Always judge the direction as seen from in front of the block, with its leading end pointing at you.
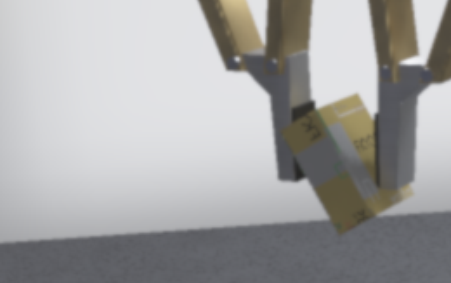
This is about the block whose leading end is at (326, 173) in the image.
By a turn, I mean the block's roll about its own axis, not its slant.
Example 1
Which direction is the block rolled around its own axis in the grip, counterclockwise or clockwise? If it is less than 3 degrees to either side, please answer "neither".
Counterclockwise
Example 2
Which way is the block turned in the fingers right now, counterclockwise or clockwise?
Counterclockwise
